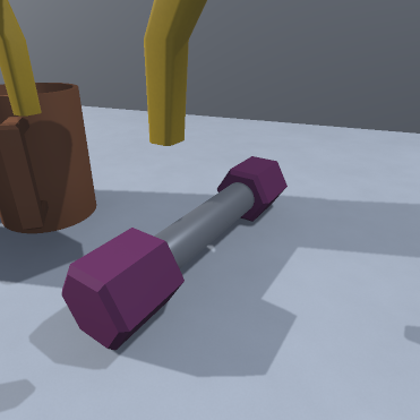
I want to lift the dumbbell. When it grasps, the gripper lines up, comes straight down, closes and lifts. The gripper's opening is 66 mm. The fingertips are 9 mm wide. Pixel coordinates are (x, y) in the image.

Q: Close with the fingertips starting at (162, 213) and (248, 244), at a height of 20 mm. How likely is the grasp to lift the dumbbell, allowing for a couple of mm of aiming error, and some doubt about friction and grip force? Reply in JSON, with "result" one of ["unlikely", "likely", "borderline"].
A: {"result": "borderline"}
